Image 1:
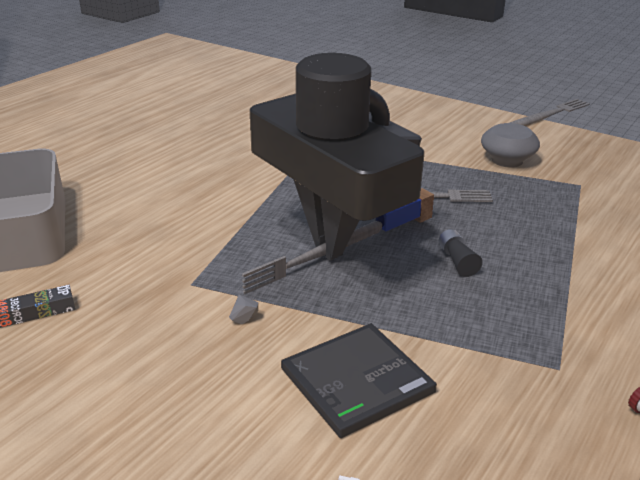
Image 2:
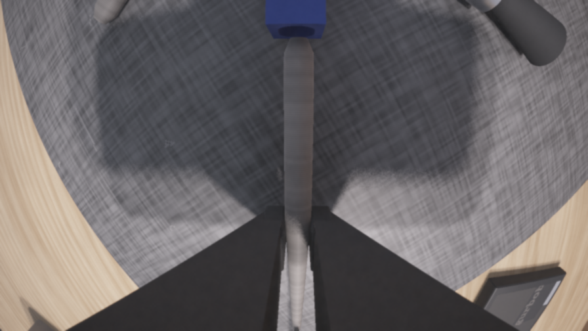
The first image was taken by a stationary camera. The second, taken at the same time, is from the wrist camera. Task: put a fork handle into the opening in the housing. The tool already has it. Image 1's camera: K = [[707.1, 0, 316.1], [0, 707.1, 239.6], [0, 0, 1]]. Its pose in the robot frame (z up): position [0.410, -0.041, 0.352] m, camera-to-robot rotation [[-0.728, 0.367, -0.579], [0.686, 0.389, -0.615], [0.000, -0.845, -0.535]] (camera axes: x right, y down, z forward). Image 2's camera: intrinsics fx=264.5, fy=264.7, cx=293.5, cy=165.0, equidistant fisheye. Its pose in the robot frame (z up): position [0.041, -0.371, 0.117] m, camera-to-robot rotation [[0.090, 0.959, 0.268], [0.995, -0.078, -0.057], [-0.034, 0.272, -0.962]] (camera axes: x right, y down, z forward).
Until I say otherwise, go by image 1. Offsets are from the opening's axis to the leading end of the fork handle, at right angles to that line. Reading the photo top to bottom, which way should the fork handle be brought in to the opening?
Toward the top

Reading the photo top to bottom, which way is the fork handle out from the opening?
Toward the bottom

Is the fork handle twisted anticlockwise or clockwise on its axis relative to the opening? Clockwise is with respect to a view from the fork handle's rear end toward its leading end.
Clockwise

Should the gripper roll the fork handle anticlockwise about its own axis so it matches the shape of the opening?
Yes

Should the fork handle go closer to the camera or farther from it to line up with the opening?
Closer

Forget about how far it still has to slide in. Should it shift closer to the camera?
Yes
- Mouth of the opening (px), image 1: (380,220)
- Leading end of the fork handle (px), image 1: (380,225)
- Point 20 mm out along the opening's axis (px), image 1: (362,227)
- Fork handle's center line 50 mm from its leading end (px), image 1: (333,245)
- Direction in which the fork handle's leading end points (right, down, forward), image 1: [0.79, -0.33, 0.52]
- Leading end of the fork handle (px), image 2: (298,39)
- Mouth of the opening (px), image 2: (296,31)
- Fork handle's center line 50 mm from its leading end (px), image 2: (297,220)
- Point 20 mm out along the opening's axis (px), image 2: (296,113)
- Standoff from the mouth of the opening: 1.0 mm
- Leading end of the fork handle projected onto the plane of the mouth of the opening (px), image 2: (298,35)
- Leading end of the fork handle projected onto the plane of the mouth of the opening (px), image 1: (381,225)
